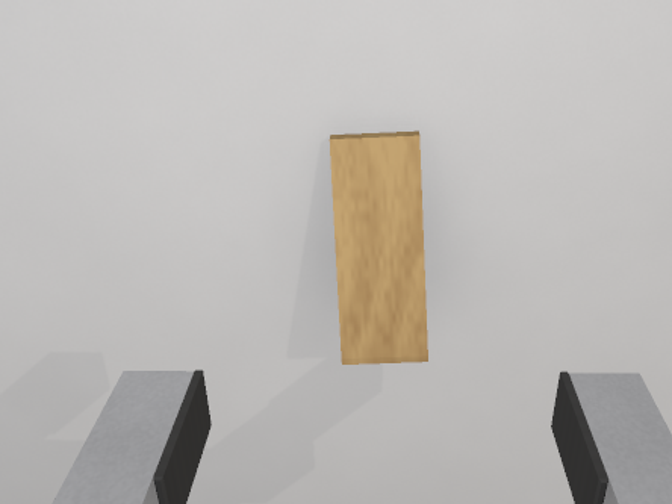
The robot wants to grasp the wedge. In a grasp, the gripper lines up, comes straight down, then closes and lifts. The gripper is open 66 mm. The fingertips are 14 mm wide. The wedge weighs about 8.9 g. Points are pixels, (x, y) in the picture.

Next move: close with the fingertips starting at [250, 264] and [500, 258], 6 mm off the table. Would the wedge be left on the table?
No.
